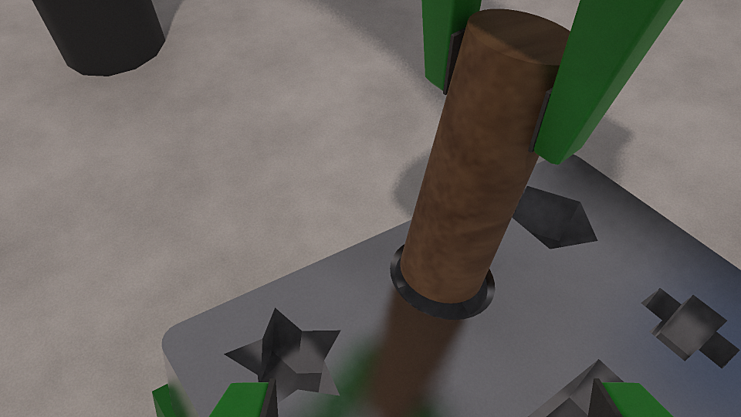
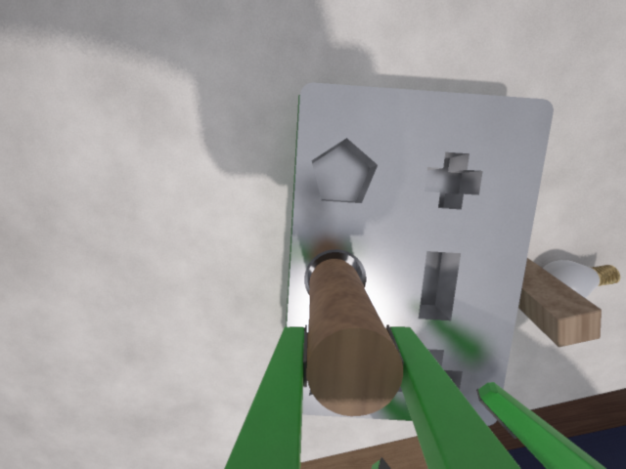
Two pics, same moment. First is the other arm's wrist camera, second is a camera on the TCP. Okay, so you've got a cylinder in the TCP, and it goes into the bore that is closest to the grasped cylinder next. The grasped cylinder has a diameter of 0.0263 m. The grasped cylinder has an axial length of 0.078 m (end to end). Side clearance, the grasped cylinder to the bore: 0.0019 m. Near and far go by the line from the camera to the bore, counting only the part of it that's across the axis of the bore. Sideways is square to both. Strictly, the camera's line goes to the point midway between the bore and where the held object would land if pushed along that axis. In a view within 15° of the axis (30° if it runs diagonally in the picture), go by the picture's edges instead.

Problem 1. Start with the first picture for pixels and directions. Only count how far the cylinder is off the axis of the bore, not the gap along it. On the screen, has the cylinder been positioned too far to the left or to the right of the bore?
It has been positioned too far to the left.
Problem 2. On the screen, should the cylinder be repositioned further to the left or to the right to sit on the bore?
It should be repositioned further to the right.
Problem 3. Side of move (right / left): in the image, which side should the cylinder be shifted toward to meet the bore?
Right
